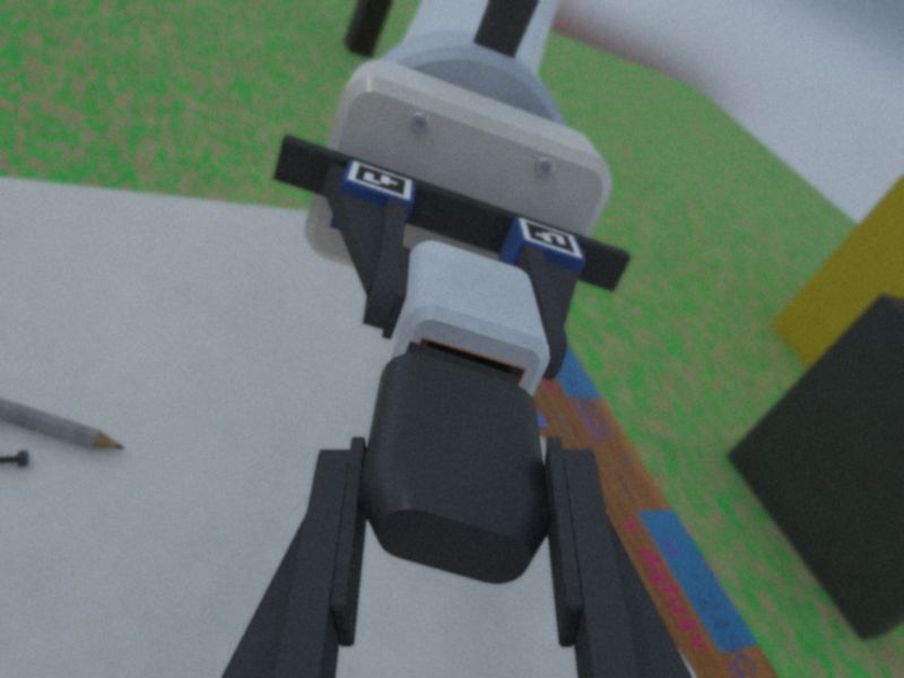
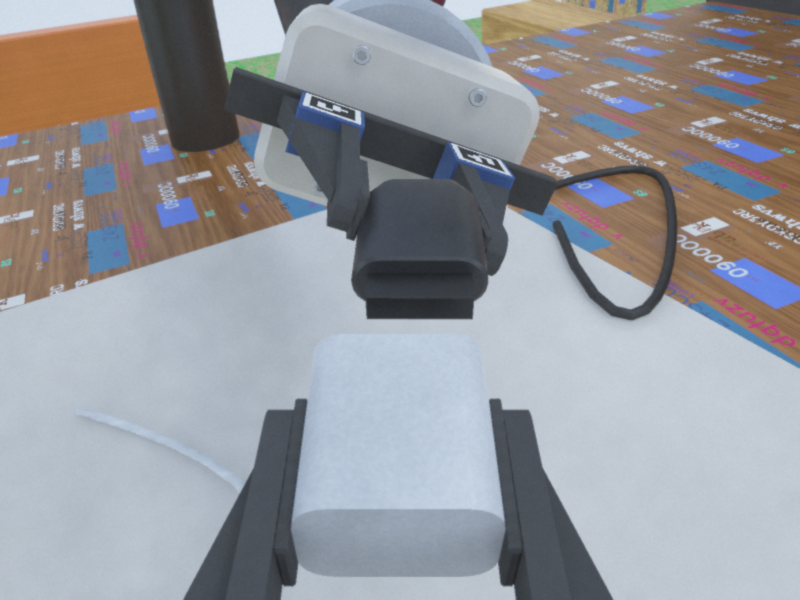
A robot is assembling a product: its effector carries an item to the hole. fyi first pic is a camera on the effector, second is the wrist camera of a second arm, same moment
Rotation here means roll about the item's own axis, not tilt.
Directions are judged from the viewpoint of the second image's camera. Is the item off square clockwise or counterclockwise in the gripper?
counterclockwise
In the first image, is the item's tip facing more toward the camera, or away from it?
away
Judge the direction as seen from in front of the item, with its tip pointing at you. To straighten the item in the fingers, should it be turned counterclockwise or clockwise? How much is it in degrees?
21.1° clockwise
